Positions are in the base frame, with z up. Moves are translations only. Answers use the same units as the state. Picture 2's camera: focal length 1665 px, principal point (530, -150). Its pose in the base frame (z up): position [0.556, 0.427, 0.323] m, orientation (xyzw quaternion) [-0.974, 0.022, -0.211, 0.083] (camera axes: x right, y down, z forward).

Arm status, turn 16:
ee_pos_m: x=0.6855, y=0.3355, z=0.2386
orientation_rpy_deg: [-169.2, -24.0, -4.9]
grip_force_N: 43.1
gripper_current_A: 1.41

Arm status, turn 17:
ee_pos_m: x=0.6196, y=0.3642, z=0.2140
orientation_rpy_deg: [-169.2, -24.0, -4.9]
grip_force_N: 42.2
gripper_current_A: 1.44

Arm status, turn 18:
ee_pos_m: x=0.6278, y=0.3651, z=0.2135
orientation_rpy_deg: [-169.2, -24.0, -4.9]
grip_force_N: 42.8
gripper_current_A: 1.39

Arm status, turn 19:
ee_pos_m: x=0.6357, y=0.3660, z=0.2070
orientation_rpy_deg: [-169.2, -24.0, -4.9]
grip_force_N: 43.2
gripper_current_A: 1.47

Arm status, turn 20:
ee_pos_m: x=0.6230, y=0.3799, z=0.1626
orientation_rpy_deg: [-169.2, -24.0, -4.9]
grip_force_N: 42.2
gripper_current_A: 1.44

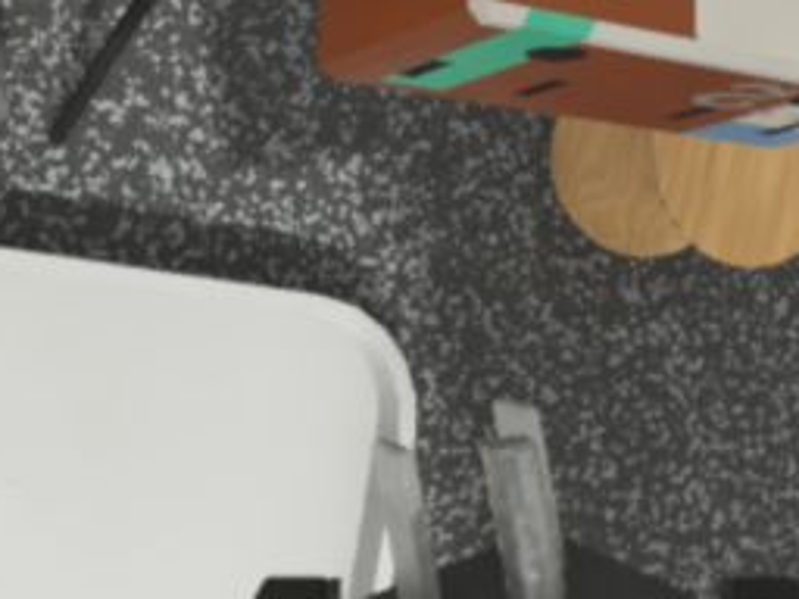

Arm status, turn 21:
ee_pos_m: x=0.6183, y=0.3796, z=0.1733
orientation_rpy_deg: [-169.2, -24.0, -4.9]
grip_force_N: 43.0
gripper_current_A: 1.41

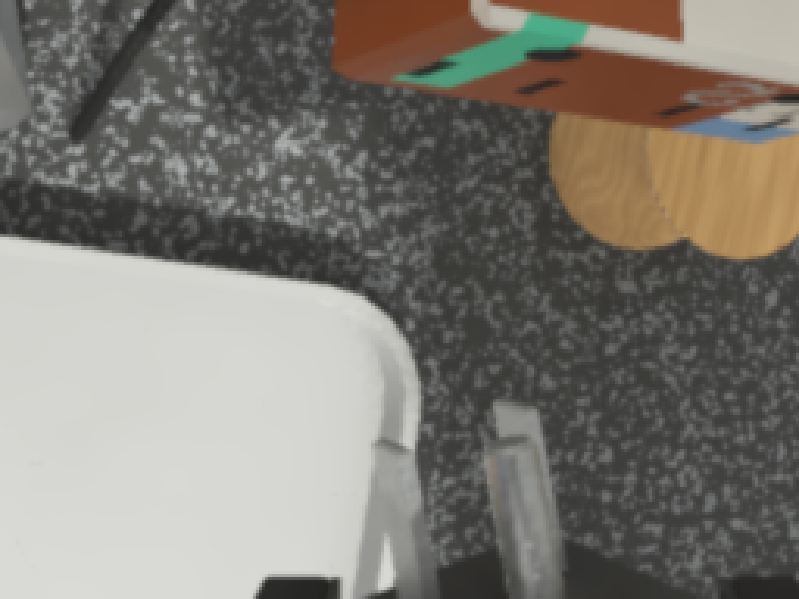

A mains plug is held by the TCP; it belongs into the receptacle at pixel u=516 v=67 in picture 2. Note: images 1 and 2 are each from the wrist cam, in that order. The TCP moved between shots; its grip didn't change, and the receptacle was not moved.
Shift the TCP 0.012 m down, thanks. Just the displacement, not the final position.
x=0.0000, y=0.0000, z=-0.0120

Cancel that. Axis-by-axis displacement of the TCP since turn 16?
x=-0.0672, y=0.0441, z=-0.0653
